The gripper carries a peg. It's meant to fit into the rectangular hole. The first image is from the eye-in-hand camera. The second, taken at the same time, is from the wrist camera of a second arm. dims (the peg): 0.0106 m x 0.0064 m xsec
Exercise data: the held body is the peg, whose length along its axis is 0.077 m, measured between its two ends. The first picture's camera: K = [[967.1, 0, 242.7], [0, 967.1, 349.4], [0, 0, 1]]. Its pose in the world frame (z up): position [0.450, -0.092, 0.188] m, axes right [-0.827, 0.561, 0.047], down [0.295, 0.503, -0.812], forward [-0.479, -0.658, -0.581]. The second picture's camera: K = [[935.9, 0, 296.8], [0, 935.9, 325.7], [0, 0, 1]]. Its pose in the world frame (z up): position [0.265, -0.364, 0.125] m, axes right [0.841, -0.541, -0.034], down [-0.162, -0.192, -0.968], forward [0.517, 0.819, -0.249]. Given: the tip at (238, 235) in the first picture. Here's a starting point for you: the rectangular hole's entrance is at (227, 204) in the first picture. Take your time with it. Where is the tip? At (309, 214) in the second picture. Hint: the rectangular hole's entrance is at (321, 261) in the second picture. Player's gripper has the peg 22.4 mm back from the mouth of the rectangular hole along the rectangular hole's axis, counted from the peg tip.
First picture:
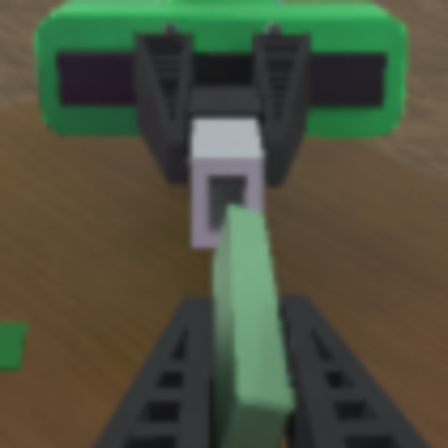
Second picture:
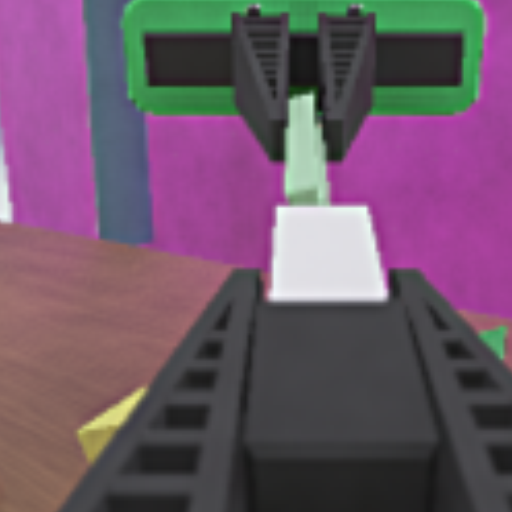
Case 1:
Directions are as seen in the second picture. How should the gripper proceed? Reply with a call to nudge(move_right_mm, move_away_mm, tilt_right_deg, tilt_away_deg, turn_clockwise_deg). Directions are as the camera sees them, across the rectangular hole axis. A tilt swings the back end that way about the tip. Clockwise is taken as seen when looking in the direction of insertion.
nudge(1.7, 0.8, 0, 1, -15)
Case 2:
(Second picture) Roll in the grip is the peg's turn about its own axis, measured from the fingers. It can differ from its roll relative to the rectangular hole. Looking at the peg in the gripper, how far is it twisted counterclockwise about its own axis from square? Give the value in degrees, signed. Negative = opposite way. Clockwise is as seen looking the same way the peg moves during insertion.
-15
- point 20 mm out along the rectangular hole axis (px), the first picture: (228, 234)
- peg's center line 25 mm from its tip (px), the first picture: (241, 282)
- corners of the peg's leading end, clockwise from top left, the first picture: (231, 207), (258, 214), (244, 262), (218, 255)
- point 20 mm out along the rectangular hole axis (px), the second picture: (318, 222)
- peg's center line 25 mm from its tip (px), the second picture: (307, 174)
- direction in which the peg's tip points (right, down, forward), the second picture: [0.00, 0.44, -0.90]
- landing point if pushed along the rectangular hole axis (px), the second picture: (310, 257)
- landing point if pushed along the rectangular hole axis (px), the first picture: (235, 200)
